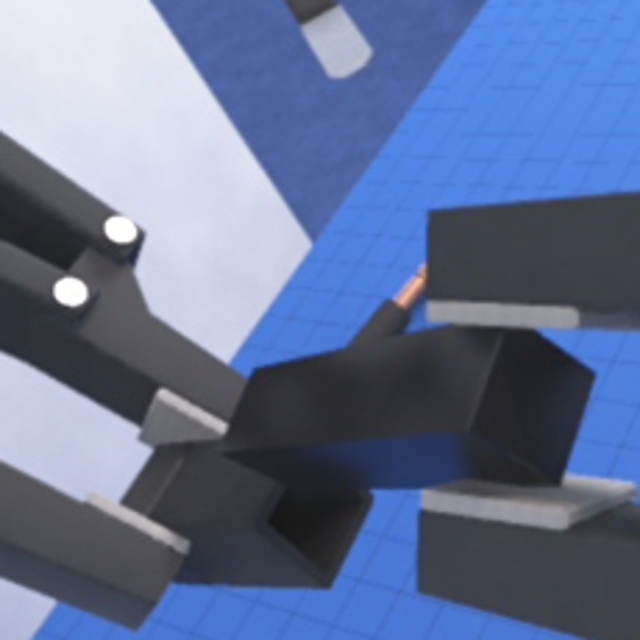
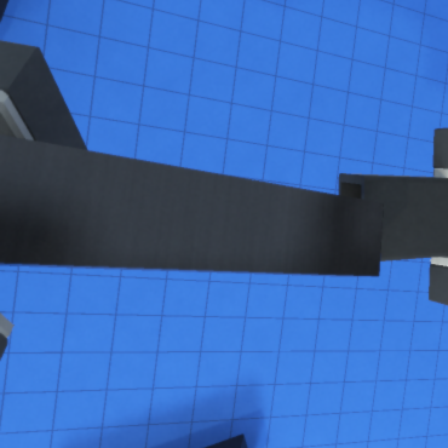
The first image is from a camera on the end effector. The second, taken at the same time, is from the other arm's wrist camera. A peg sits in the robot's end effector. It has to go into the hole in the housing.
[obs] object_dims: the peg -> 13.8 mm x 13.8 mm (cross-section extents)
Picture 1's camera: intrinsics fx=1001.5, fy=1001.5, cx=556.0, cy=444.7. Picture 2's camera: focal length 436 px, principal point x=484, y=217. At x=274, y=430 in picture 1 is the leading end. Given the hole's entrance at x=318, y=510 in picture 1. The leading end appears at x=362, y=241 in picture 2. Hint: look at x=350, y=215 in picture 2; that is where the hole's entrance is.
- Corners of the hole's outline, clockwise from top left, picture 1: x=309, y=444, x=364, y=499, x=326, y=575, x=266, y=522
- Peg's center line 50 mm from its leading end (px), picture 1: x=476, y=406
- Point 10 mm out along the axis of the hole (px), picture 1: x=363, y=508
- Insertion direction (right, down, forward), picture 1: [-0.83, 0.06, 0.55]
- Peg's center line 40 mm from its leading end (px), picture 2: x=93, y=214
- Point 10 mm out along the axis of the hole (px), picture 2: x=303, y=216
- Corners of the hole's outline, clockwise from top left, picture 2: x=341, y=181, x=361, y=184, x=360, y=253, x=340, y=242
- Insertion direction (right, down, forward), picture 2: [0.83, -0.02, 0.56]
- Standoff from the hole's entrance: 2.4 mm
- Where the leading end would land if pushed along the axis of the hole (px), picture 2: x=374, y=240
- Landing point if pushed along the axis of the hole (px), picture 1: x=263, y=431
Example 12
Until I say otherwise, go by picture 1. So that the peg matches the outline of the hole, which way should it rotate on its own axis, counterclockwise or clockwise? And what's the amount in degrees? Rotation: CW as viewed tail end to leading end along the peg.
Clockwise, 12°
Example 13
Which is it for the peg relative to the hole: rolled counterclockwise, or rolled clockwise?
Counterclockwise
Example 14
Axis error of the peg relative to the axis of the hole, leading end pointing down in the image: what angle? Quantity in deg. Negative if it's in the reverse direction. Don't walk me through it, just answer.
0
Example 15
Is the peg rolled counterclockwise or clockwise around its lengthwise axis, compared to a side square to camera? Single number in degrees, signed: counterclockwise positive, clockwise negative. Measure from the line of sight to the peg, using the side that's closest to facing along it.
-32
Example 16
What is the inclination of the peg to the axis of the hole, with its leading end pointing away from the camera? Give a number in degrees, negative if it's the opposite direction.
+15
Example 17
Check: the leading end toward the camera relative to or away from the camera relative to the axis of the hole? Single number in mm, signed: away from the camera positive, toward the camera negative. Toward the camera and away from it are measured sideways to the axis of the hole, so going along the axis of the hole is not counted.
-9.9
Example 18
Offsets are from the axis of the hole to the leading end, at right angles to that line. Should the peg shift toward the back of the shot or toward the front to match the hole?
Toward the back
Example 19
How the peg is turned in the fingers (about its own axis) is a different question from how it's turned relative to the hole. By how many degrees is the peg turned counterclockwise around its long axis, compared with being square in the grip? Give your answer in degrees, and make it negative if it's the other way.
-28
